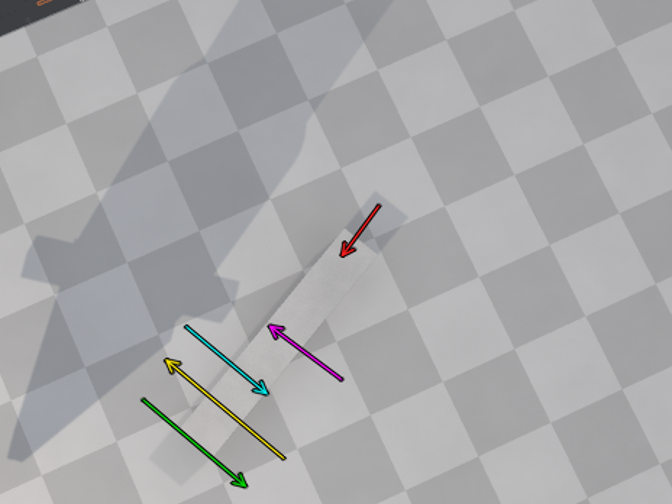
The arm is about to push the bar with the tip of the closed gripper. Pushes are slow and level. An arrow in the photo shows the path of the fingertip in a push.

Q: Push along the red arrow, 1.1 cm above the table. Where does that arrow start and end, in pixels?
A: From (378, 205) to (342, 255)

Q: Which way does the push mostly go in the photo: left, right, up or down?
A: down

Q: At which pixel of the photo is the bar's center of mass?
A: (278, 342)

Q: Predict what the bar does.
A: It slides along with almost no turn.
